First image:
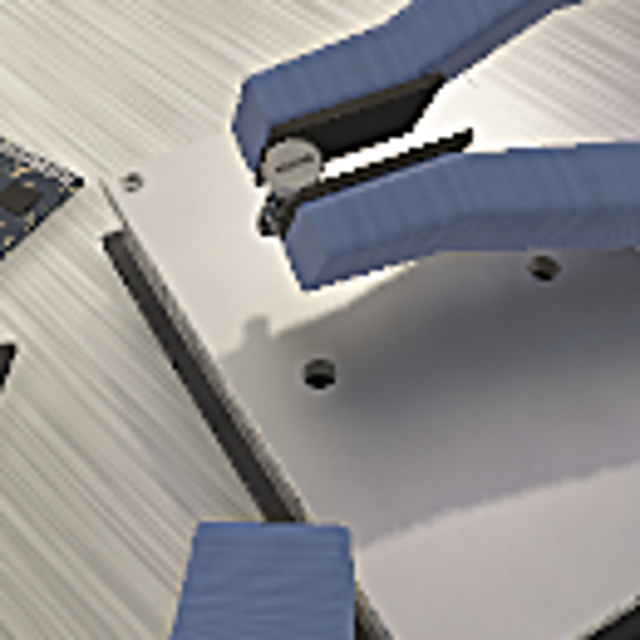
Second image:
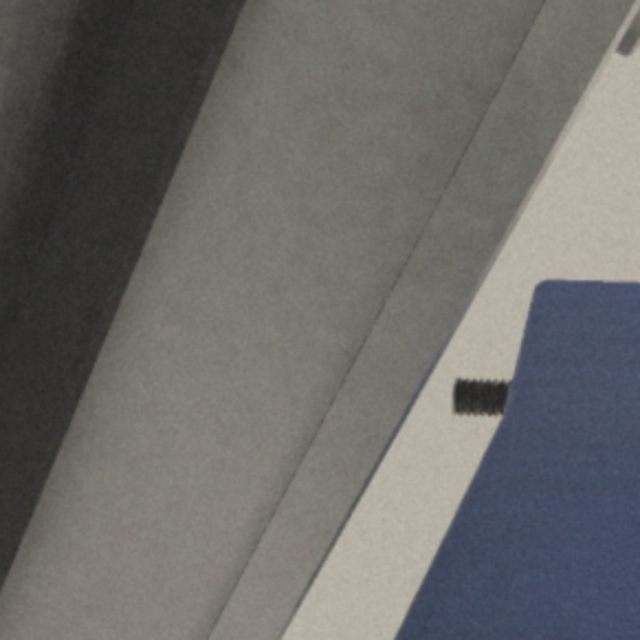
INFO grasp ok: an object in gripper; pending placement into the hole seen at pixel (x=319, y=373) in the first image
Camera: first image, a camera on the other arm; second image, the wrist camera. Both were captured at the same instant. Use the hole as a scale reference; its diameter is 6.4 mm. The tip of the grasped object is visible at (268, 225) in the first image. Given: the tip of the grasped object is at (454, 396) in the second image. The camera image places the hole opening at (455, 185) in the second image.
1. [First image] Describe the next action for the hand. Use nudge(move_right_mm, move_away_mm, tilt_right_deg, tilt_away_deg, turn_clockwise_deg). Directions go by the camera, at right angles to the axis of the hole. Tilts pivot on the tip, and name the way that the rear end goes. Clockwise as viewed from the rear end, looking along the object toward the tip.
nudge(8.0, -25.2, -10, 25, 0)
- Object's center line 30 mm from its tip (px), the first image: (294, 166)
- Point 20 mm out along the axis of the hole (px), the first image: (318, 302)
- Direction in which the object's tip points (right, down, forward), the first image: [-0.16, 0.27, 0.95]
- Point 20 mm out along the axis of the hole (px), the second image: (600, 255)
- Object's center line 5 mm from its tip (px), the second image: (493, 397)
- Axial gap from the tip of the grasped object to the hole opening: 12.4 mm
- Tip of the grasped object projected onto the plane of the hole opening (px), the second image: (366, 356)
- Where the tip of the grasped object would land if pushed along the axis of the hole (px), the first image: (271, 269)

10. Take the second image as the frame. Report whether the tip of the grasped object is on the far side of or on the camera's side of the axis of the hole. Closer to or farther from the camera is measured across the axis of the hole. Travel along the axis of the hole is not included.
Far side

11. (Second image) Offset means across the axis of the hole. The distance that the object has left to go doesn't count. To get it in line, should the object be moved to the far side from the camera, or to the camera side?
To the camera side, 12.8 mm.
